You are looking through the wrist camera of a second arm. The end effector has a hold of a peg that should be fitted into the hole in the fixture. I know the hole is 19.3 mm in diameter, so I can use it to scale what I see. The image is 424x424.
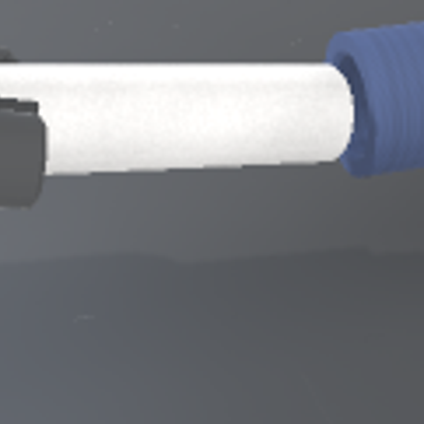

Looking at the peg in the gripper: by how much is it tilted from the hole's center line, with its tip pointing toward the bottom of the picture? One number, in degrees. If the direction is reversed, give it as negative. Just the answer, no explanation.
5.6
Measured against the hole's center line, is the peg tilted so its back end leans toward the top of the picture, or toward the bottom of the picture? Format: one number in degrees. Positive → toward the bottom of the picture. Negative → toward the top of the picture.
-5.6
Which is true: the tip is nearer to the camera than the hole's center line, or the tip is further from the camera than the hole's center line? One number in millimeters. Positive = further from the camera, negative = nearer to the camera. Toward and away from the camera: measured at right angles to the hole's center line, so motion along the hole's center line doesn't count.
-3
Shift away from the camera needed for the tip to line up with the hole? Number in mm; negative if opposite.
3
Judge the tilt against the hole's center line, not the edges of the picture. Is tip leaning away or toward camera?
away
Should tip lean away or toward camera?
toward
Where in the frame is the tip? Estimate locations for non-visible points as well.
[325, 113]
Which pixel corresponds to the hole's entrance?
[348, 105]
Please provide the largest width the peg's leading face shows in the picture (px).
97
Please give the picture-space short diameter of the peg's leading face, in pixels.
55
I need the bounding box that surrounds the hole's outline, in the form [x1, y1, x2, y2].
[331, 55, 366, 154]
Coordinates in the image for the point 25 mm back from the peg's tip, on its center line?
[210, 115]
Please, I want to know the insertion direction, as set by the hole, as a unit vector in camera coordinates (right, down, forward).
[0.95, -0.15, 0.26]
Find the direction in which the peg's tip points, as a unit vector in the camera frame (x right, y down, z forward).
[0.85, -0.05, 0.53]
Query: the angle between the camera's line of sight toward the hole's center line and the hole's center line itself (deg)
70.4
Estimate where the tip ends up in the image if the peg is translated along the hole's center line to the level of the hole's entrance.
[353, 109]
